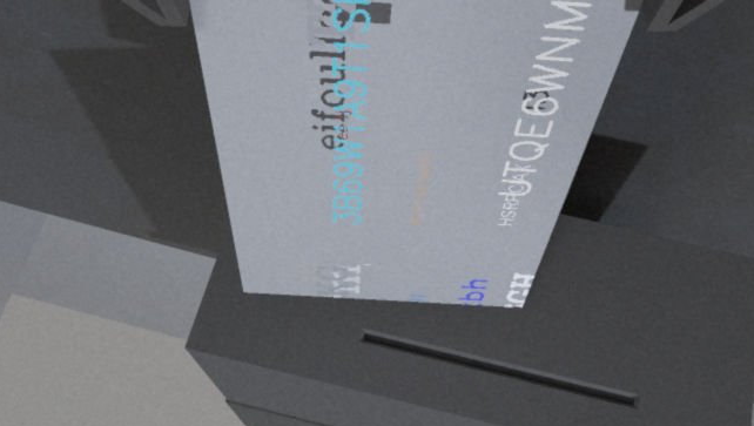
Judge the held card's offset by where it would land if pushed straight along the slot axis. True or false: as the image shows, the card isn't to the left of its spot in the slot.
False
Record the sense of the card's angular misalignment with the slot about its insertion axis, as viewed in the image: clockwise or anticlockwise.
anticlockwise
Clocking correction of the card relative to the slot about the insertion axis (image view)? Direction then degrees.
CW 12 deg
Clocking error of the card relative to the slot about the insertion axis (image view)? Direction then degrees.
CCW 12 deg
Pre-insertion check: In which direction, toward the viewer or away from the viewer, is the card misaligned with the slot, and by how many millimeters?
Away from the viewer, 4.3 mm
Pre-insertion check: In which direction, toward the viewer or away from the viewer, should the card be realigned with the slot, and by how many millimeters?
Toward the viewer, 4.3 mm
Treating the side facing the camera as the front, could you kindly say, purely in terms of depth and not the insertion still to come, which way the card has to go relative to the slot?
Toward the front
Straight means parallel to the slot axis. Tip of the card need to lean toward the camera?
No
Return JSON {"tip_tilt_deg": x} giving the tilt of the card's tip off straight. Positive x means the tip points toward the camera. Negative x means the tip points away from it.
{"tip_tilt_deg": 13}
